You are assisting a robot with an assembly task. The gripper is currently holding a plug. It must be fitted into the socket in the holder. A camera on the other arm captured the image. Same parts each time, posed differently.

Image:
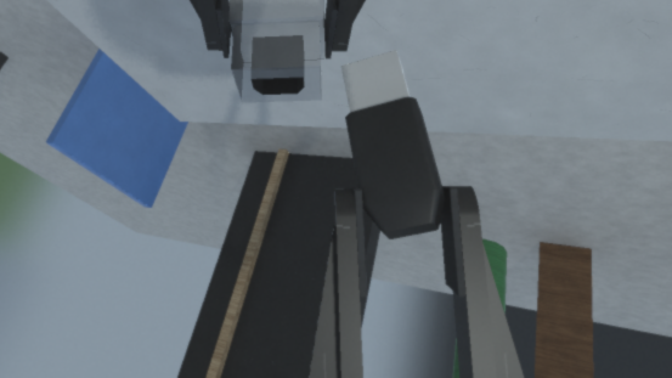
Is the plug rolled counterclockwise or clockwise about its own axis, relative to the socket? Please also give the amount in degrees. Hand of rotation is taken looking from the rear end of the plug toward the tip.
17° counterclockwise

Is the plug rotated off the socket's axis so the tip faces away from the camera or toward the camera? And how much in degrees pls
0°

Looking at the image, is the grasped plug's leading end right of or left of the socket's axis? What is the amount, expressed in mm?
25.4 mm right
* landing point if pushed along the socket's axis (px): (371,61)

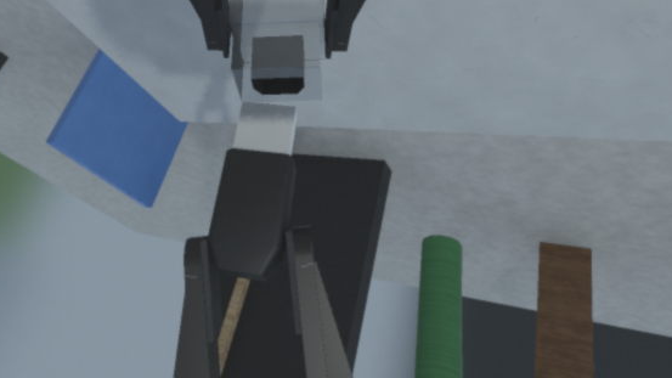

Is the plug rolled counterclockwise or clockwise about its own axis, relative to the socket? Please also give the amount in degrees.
0°

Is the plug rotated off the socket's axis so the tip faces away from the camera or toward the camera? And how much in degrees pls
0°

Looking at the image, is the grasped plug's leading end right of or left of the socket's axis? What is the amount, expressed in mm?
2.1 mm left
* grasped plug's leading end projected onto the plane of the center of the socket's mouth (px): (271,84)

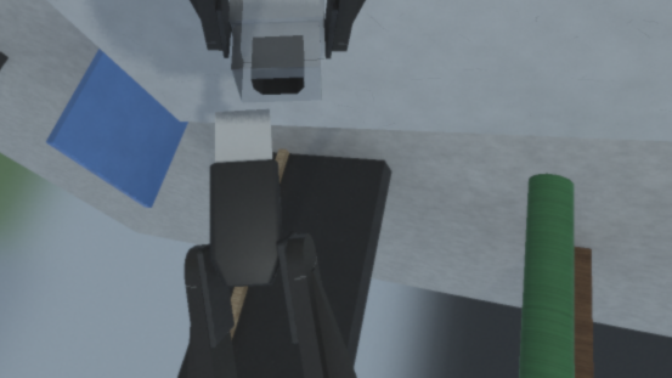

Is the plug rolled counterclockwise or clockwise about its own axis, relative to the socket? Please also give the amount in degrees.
5° clockwise

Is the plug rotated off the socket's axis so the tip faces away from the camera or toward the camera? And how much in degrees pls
6° toward

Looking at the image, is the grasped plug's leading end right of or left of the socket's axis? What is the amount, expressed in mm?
9.4 mm left
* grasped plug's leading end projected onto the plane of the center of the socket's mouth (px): (245,84)

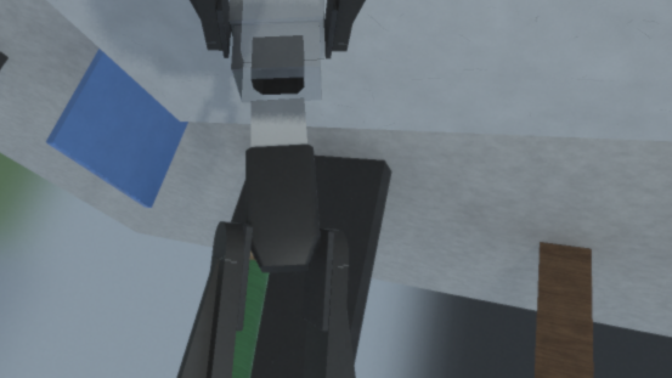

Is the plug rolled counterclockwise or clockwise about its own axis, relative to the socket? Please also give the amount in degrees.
2° clockwise

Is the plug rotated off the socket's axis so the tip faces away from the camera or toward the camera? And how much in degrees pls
1° away

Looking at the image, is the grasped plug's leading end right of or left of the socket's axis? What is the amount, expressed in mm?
0.0 mm
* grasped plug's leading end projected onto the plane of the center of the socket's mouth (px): (278,86)

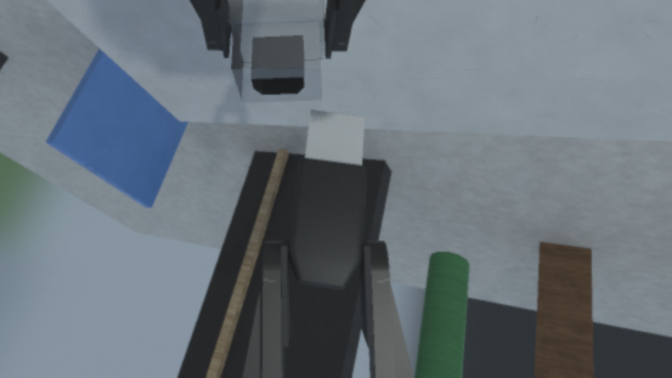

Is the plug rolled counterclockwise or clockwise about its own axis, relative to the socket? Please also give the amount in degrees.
5° clockwise

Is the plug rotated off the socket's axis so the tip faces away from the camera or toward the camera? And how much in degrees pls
3° toward

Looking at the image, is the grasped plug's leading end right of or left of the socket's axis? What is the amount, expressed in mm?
15.8 mm right
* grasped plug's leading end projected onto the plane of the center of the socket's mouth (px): (334,88)

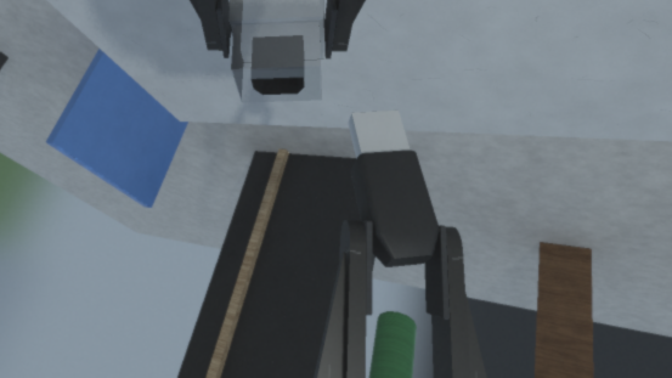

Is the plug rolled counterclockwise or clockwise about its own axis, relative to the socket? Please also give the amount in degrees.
11° clockwise

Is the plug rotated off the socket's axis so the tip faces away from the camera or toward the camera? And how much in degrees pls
4° away

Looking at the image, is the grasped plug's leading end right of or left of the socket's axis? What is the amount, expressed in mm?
26.6 mm right
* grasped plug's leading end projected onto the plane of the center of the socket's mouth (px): (370,111)

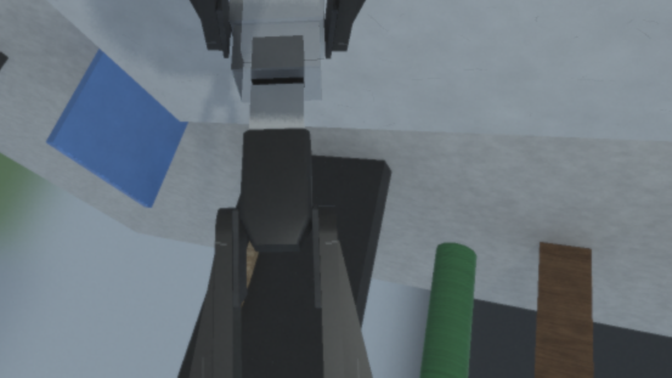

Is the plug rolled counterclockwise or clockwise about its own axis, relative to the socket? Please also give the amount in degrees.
0°

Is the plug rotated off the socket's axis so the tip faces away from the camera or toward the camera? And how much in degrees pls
0°

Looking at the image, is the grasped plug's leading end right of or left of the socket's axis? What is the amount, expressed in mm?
0.0 mm
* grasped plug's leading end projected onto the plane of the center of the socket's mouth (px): (278,86)

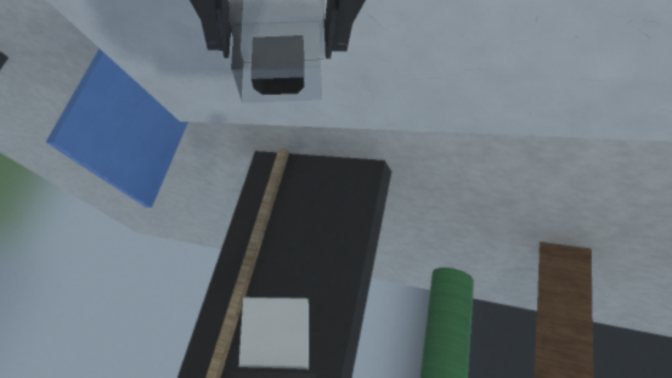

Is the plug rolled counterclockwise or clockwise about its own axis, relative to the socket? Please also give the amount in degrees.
1° clockwise

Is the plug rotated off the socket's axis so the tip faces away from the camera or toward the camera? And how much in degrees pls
3° away

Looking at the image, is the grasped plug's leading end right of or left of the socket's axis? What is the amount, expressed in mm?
0.2 mm right
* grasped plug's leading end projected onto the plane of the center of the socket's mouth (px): (279,89)
